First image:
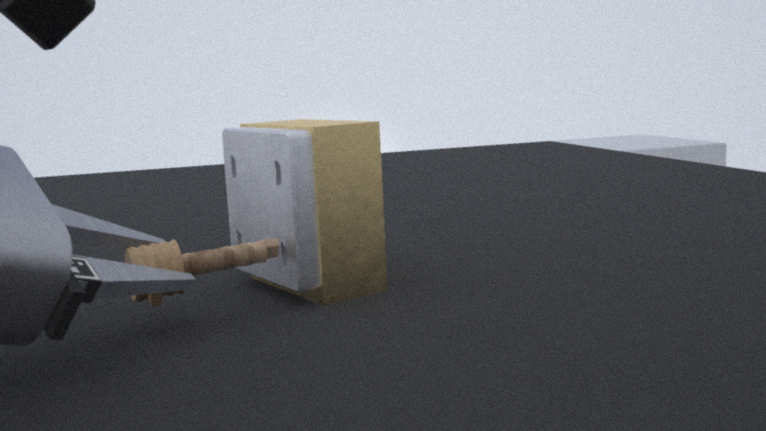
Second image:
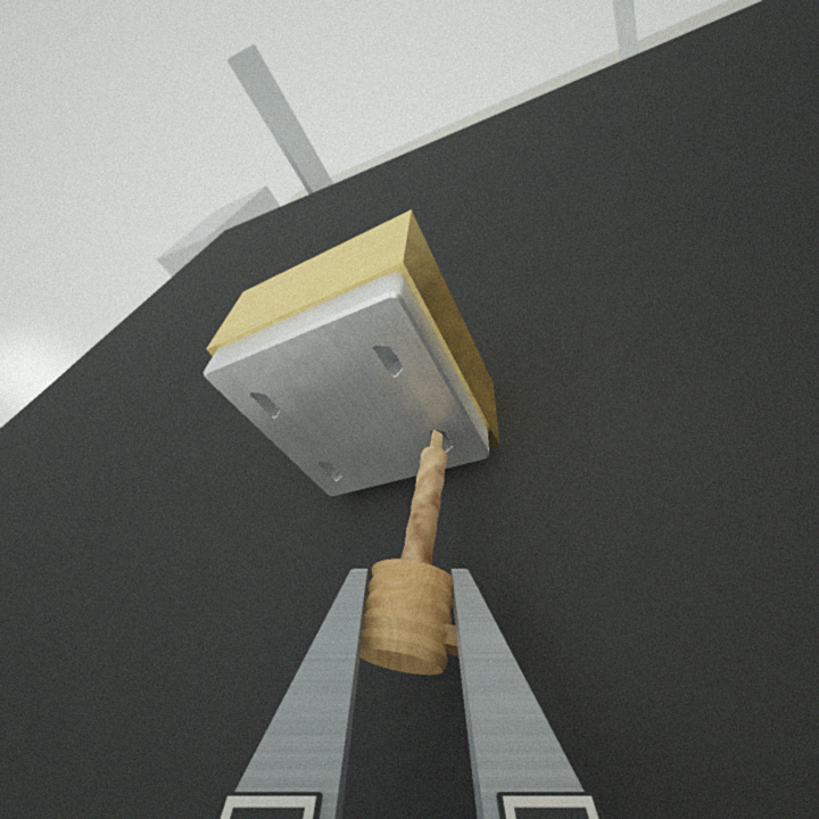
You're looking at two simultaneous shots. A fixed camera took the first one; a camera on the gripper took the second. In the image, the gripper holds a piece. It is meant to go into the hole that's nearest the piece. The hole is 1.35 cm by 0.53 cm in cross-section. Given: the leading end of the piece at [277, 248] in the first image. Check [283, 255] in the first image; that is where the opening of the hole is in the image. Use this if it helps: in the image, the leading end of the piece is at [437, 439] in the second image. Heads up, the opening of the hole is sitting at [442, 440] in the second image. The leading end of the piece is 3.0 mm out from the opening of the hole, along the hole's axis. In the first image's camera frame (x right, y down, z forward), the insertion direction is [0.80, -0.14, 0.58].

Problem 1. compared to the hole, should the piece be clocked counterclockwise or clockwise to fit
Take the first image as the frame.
counterclockwise
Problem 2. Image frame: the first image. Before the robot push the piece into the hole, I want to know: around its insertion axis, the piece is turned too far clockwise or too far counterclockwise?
Too far clockwise
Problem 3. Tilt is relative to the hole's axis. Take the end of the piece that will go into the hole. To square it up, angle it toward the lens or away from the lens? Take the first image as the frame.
Away from the lens
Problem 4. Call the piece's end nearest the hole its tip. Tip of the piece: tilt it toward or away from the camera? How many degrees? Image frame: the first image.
Away, 8°
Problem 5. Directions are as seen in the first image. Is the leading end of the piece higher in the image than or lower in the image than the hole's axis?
higher
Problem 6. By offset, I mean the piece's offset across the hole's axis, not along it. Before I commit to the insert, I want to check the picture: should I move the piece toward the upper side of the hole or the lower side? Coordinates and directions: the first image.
Move it toward the lower side in the picture.
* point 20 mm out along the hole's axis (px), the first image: [248, 262]
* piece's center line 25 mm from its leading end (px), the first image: [230, 257]
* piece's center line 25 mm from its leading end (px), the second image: [426, 499]
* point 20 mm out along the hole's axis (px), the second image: [441, 483]
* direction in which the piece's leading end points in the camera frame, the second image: [0.18, -0.75, 0.63]
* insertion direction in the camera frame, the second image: [0.06, -0.70, 0.71]
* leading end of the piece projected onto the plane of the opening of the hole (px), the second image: [437, 433]
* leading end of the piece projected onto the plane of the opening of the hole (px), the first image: [283, 247]
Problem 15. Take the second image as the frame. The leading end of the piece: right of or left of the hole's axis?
left
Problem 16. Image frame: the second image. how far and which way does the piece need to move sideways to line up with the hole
2.0 mm right
